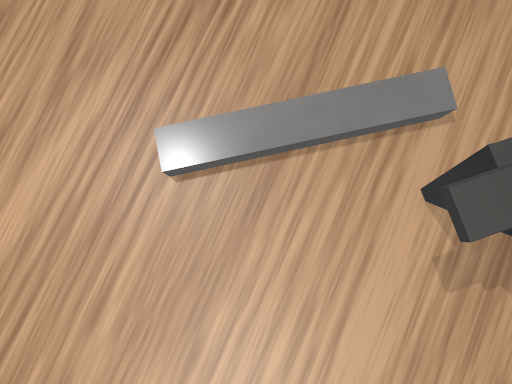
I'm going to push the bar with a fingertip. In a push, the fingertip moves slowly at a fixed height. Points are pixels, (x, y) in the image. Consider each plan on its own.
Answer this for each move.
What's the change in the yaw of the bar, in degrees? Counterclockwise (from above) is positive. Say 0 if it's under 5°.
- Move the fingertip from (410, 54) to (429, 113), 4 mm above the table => -14
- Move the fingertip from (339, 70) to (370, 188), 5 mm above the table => -39
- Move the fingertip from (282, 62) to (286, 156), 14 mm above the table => 22
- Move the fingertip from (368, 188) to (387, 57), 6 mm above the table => 26
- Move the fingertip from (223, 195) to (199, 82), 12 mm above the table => -31
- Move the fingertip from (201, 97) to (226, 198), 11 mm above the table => 29
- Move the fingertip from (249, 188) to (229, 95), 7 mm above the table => -28
